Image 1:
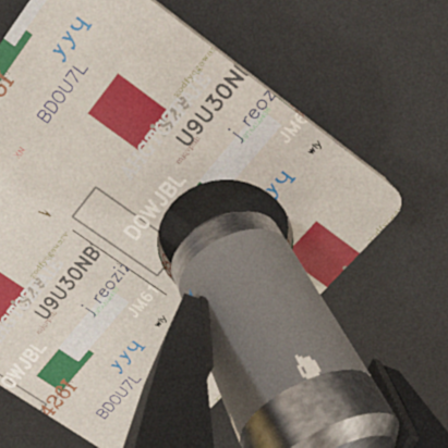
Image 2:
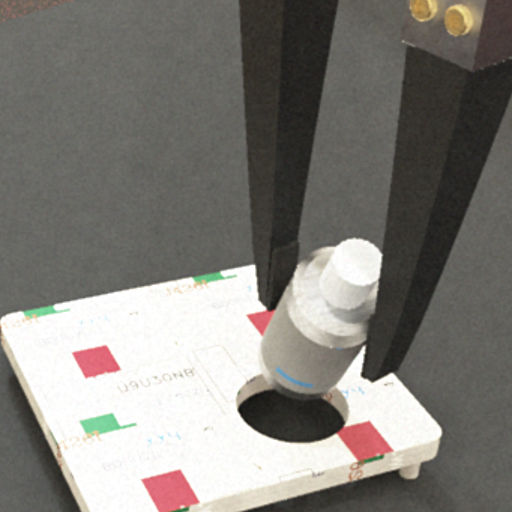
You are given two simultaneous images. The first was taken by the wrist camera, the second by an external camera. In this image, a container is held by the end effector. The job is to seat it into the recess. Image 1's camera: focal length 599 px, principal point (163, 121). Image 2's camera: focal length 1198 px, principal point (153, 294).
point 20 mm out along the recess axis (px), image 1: (232, 293)
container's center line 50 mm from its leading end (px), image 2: (352, 272)
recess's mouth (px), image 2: (292, 405)
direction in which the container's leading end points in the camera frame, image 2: [-0.12, 0.44, 0.89]

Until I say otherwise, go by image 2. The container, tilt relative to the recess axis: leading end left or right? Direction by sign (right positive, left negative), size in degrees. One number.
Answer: -10
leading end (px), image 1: (222, 246)
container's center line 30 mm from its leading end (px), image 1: (293, 386)
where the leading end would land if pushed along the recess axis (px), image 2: (295, 393)
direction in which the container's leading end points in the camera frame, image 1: [-0.30, -0.59, 0.75]
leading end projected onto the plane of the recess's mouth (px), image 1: (219, 223)
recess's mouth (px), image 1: (225, 242)
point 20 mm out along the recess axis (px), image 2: (300, 343)
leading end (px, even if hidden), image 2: (299, 361)

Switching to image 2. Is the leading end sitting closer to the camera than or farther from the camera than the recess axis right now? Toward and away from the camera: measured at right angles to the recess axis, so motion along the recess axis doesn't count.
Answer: farther

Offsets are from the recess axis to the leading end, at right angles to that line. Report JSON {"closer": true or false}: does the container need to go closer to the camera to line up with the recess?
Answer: {"closer": true}

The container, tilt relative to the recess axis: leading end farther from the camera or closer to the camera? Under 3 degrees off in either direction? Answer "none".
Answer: farther
